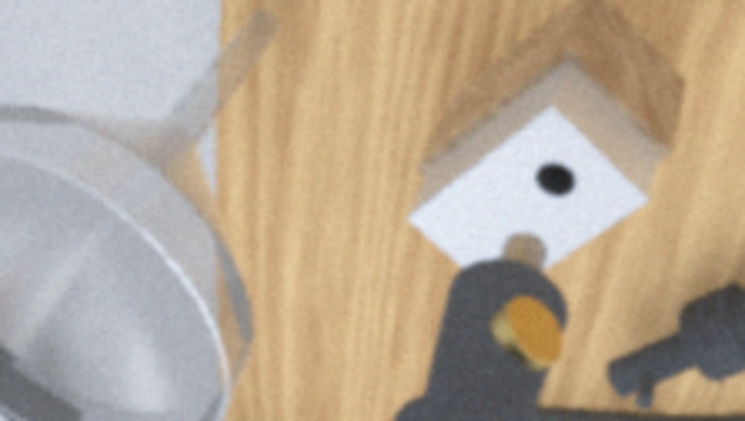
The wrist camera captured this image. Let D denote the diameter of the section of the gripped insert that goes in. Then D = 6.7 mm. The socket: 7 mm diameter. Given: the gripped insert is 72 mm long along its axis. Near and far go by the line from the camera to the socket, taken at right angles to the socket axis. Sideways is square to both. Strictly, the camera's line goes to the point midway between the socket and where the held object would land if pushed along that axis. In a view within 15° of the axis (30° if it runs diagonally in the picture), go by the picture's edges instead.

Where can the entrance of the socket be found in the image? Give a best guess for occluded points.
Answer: [555, 179]
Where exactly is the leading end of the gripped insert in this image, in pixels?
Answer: [526, 248]
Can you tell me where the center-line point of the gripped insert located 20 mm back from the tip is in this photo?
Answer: [495, 345]
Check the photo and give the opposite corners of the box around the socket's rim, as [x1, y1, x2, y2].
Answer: [534, 162, 576, 197]
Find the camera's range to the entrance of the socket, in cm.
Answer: 18.7 cm
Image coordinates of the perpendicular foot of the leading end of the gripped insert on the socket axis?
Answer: [527, 270]
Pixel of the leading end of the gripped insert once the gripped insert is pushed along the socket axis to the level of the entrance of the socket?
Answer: [555, 159]
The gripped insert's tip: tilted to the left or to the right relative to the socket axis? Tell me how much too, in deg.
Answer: 0°
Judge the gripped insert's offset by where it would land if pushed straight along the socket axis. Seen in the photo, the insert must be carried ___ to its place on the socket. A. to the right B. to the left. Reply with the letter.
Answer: A
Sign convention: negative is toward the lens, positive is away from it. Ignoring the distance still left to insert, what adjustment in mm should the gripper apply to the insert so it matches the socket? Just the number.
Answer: 4
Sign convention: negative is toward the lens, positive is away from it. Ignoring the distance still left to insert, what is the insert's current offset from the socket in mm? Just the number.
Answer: -4
